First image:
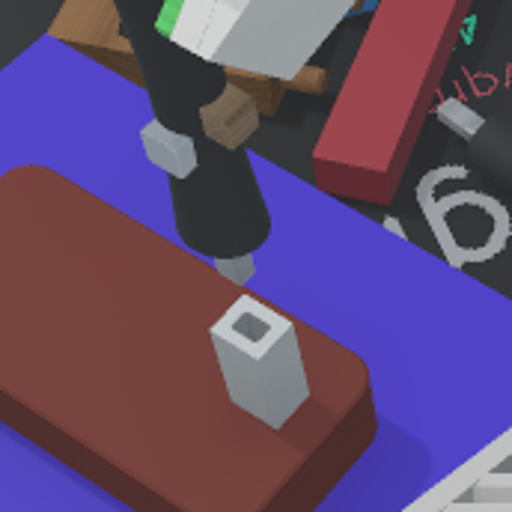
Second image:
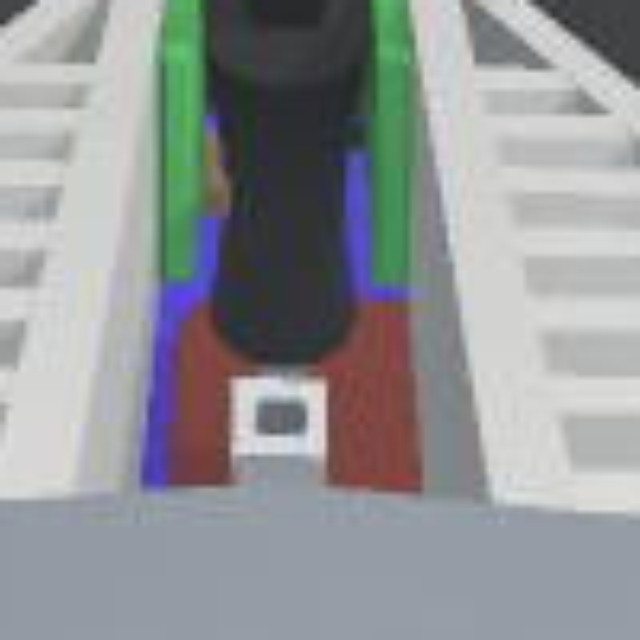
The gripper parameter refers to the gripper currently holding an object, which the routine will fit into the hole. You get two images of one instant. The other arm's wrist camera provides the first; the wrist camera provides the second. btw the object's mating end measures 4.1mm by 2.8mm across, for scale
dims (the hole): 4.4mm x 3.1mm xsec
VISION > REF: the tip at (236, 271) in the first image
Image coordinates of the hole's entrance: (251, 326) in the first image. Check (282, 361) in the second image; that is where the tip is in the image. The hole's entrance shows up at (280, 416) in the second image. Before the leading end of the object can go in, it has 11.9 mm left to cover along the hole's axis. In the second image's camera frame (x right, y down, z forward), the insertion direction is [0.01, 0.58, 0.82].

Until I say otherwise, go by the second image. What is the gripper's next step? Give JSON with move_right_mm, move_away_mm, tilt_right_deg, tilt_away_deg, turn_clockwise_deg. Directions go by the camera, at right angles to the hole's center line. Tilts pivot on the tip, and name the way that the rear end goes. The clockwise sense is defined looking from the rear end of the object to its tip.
{"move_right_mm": -0.1, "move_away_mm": 0.1, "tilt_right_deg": 0, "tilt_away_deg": 0, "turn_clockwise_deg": 0}
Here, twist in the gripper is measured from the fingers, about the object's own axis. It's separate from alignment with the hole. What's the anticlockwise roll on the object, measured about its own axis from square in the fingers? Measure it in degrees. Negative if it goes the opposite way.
0
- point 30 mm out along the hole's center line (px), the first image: (211, 180)
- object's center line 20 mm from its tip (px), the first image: (209, 169)
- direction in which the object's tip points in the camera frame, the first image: [-0.04, 0.55, 0.83]
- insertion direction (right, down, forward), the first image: [-0.03, 0.56, 0.83]
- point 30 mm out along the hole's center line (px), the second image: (284, 263)
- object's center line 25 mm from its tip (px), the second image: (284, 223)
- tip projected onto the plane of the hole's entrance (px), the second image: (281, 418)
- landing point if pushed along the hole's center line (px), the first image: (251, 325)
